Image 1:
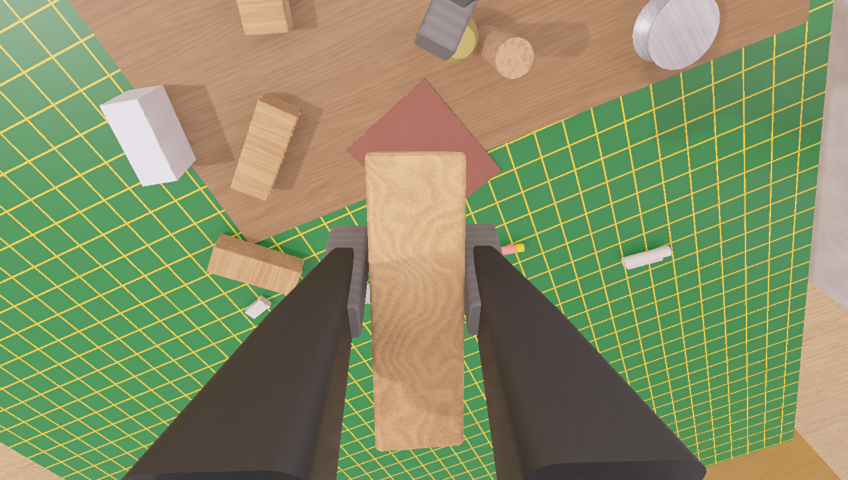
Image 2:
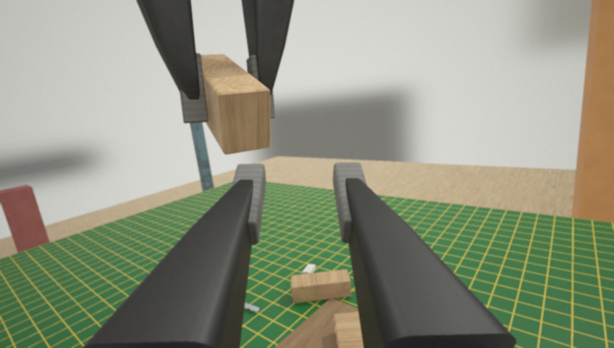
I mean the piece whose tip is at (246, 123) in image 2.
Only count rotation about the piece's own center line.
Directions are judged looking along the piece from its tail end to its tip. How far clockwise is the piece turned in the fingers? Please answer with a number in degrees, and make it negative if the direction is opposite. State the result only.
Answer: +4

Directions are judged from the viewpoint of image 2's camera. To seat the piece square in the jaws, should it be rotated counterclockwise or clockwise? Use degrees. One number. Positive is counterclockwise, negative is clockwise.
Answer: -4

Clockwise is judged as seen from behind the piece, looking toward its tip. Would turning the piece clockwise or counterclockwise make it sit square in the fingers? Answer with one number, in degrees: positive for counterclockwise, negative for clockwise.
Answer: +4
